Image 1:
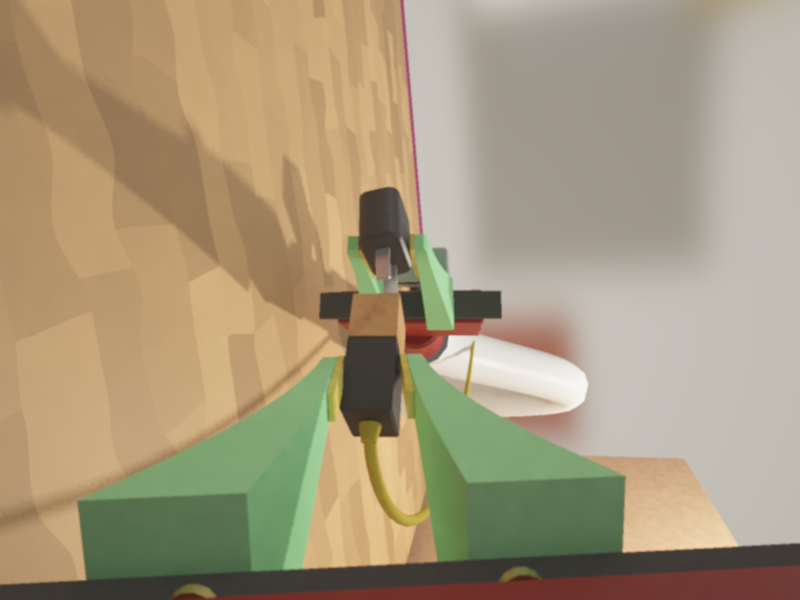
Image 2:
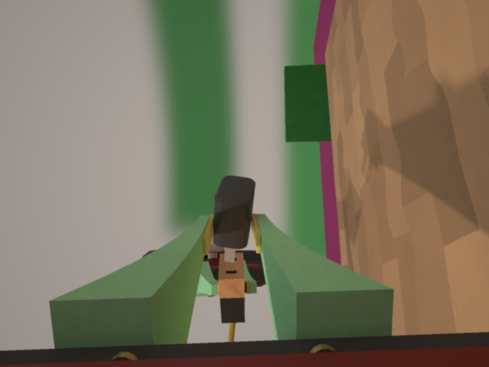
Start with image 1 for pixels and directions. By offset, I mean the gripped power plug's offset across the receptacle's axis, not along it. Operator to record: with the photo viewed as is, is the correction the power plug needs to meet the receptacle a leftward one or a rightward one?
Leftward
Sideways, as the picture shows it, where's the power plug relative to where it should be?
Too far right
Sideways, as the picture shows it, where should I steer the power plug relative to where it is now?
Further left
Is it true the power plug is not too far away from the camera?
No
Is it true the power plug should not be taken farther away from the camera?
Yes
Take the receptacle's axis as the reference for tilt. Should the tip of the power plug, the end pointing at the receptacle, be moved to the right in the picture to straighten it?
No
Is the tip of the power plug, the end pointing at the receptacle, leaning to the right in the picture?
Yes
